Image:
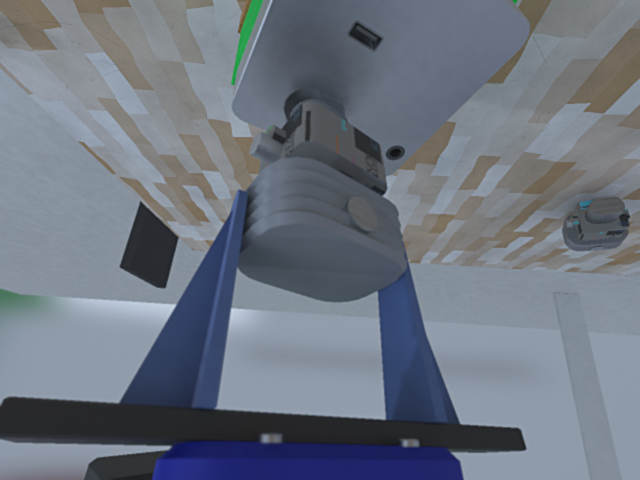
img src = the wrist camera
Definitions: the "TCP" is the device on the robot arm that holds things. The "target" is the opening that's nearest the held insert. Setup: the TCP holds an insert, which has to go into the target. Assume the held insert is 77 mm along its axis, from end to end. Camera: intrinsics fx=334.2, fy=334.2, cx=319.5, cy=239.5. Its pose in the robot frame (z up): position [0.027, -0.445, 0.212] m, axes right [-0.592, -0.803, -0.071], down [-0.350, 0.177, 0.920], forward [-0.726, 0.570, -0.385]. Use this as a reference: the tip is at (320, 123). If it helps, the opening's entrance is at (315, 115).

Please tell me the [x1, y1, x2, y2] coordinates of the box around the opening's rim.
[284, 90, 345, 137]
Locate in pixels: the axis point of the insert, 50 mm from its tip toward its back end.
(320, 208)
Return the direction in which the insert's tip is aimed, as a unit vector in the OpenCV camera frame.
[0.00, -0.83, 0.56]
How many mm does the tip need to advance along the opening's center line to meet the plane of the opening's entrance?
8.7 mm
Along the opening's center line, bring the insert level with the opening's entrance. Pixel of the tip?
(319, 111)
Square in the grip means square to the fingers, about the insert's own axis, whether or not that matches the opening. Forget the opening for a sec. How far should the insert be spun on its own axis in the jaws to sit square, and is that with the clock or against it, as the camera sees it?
11.3 degrees against the clock
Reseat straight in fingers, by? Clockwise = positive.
-11.3°
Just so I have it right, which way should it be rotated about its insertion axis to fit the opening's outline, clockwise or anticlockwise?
Anticlockwise
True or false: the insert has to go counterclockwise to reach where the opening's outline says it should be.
True.
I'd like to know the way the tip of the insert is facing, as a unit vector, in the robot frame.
[-0.12, 0.18, -0.98]
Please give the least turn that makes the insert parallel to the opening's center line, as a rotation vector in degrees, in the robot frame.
[2, -2, 0]
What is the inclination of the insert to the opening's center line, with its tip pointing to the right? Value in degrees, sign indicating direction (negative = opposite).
2.3
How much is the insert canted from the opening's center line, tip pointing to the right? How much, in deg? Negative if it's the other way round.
2.3
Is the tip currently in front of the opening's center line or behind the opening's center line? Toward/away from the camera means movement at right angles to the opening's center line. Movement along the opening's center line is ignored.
In front
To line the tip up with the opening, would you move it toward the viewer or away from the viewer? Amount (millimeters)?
Away, 2.0 mm
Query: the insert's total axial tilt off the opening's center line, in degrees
2.3°
